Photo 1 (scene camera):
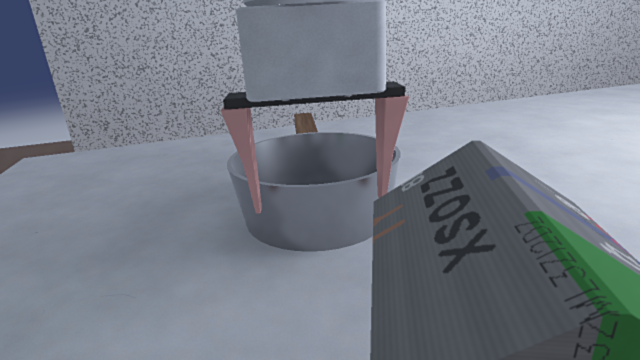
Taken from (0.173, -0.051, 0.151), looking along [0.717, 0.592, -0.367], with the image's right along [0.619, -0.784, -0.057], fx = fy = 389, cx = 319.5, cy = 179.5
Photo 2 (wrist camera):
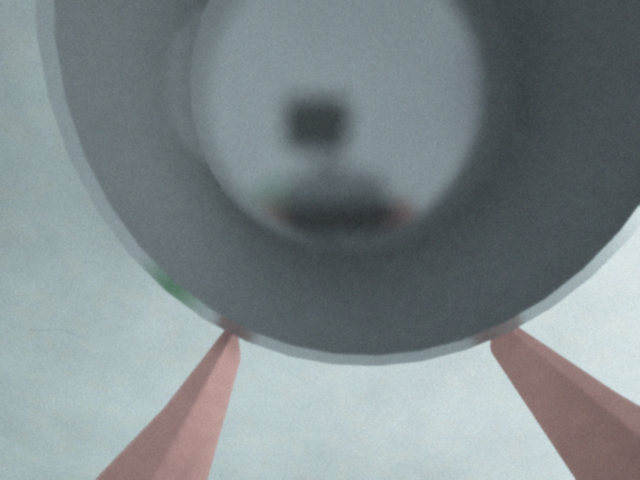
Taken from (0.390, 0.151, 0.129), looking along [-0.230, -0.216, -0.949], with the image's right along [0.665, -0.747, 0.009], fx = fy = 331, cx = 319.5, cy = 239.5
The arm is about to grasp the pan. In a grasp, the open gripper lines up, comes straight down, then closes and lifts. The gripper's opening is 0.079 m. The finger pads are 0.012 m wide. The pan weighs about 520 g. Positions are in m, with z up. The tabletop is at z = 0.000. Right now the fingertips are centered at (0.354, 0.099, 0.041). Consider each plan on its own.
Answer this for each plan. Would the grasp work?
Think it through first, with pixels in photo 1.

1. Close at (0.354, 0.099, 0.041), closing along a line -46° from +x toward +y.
Open fingertips: (261, 209) and (379, 199)
Their height above the table: 0.041 m
Way in: clear.
The fingers overlap it by 0.013 m from their tips.
They only catch its edge, so the first finger pushes it aside.
Answer: No.

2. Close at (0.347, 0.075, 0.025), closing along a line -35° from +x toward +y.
Open fingertips: (284, 252) and (402, 228)
Their height above the table: 0.025 m
Way in: clear.
Between the pads: nothing. They close 0.016 m to the side of it.
Answer: No.
